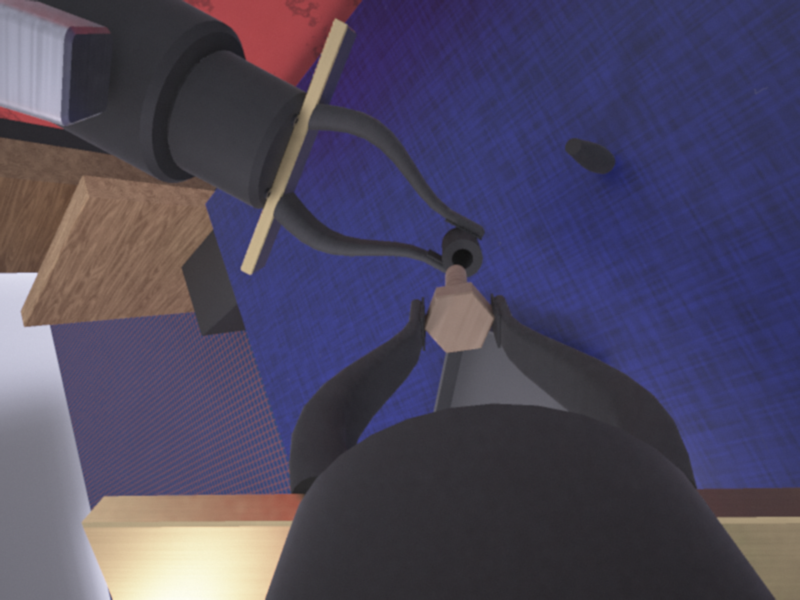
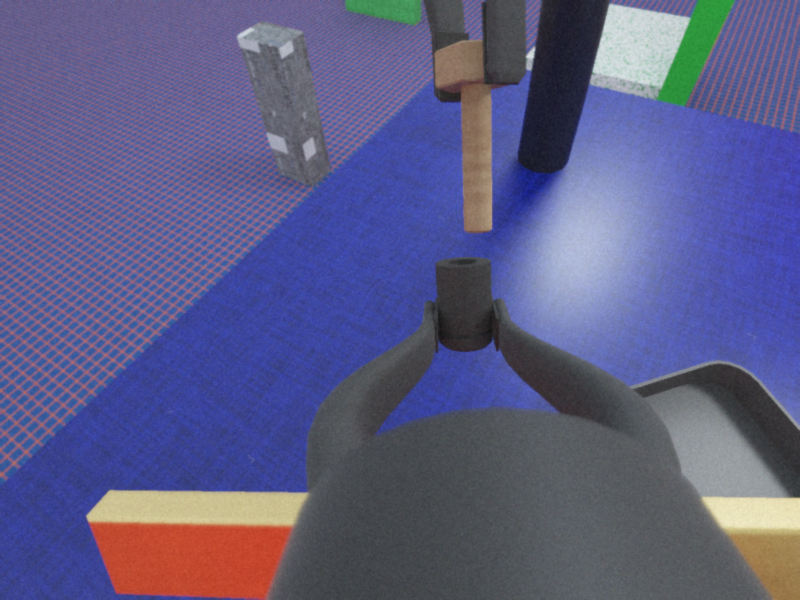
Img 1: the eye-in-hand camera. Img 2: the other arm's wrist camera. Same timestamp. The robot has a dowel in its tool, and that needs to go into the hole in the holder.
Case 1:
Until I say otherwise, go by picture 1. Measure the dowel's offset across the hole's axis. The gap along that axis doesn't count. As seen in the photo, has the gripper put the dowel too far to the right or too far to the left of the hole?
It has put it too far to the left.

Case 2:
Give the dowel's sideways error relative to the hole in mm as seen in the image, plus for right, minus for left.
-4 mm

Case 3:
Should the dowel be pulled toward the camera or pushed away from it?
pulled

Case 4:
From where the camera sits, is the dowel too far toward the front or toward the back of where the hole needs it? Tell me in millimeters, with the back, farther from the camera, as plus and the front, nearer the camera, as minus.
+3 mm

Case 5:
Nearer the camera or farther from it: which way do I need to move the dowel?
Nearer the camera.
